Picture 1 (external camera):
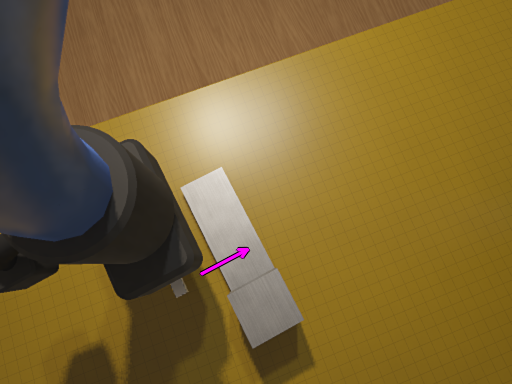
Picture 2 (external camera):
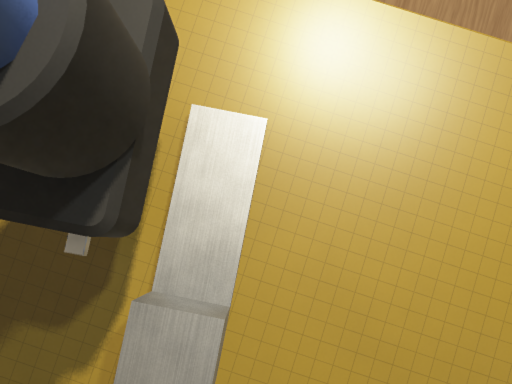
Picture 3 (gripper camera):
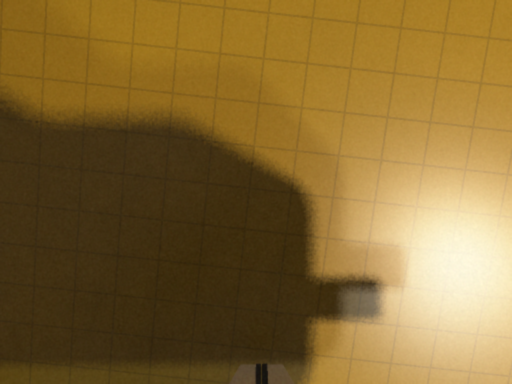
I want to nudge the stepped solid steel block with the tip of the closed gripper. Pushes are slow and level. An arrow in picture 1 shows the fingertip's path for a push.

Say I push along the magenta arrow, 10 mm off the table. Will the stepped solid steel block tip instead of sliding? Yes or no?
No

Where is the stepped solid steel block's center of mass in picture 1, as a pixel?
(249, 273)
